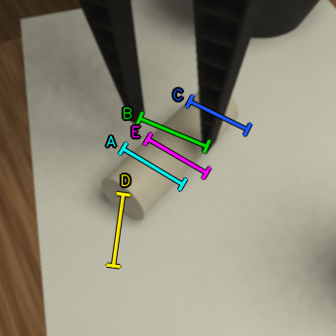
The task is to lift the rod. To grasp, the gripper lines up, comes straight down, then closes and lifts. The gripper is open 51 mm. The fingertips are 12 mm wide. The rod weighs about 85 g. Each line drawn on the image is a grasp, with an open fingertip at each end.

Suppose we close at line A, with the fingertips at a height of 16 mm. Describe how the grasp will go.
It's held firmly, and lifts cleanly.
